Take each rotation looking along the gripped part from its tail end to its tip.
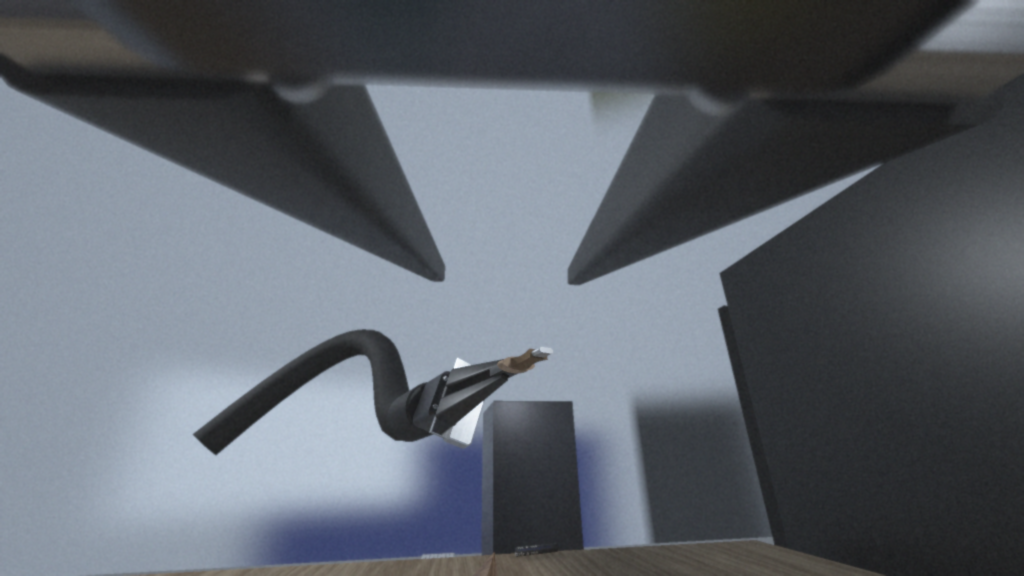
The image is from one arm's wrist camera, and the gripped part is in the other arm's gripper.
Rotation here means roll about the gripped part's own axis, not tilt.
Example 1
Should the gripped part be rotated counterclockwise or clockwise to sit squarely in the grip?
Counterclockwise
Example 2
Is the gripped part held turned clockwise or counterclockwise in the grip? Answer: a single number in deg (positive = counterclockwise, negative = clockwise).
-20
